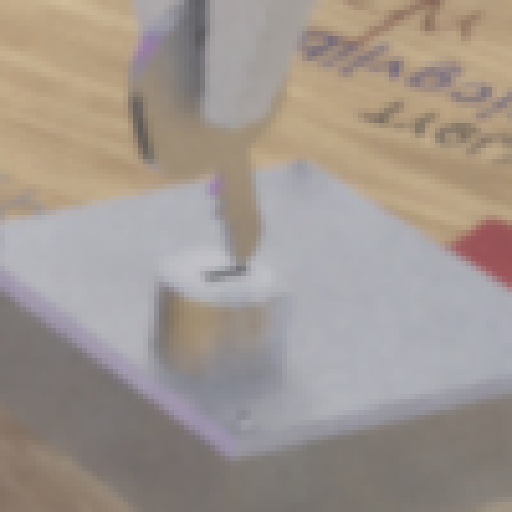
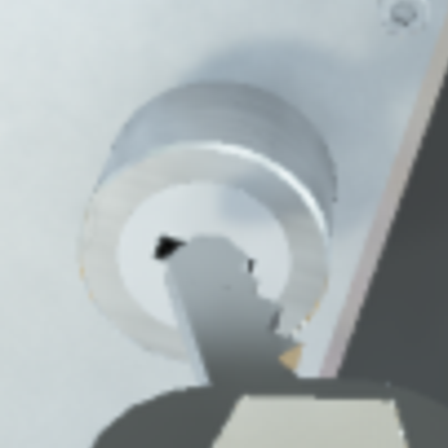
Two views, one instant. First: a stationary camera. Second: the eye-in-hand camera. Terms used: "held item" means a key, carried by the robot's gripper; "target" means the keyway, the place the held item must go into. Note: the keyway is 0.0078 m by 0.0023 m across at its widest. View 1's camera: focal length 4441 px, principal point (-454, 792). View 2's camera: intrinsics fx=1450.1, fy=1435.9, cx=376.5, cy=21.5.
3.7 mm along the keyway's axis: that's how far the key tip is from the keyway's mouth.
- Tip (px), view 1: (243, 259)
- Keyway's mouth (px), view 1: (226, 273)
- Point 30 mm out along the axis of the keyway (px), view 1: (250, 83)
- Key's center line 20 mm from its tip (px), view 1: (222, 146)
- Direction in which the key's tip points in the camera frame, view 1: [0.25, 0.72, 0.64]
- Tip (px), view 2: (207, 246)
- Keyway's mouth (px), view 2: (204, 259)
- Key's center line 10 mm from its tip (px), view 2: (237, 324)
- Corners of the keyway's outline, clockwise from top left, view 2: (159, 233), (255, 259), (247, 284), (152, 258)
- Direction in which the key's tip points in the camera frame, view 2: [-0.31, -0.41, 0.86]
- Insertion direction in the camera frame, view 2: [0.00, -0.34, 0.94]
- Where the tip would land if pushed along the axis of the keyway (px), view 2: (212, 223)
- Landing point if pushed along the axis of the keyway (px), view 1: (240, 282)
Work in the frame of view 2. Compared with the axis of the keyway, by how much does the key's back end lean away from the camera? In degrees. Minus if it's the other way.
1
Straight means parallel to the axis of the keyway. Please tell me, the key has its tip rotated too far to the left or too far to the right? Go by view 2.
Too far to the left.
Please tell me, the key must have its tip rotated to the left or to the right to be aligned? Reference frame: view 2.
To the right.
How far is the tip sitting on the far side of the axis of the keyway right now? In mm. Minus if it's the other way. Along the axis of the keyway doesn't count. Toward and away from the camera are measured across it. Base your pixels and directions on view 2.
-3
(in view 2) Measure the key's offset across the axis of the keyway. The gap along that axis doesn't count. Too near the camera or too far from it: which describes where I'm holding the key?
Too near the camera.
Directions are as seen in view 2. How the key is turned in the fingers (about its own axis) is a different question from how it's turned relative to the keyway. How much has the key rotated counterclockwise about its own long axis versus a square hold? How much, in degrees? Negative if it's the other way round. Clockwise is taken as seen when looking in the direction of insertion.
-8
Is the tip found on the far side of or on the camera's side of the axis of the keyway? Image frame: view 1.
Camera's side
